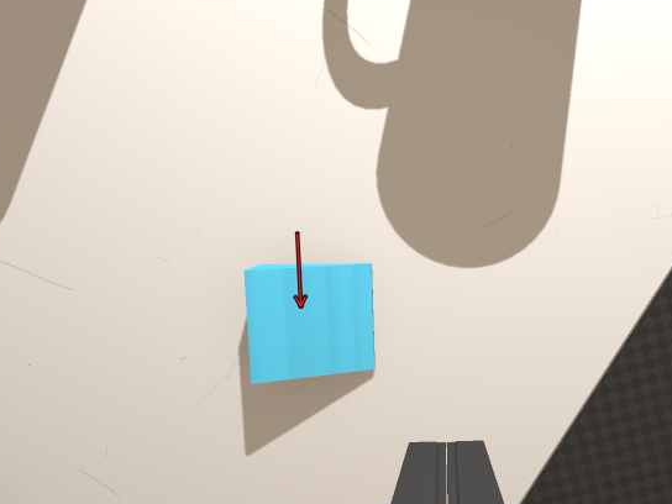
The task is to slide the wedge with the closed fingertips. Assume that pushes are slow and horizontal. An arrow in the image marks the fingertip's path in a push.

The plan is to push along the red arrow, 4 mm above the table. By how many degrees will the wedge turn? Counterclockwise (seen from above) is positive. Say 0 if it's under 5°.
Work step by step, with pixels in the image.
The push goes from (297, 232) to (300, 306).
In the image, it goes mostly down.
The center of mass is at (300, 320).
The push's line passes through the center of mass.
Pushing down, through the center of mass, slides it with almost no turn.
Answer: 0
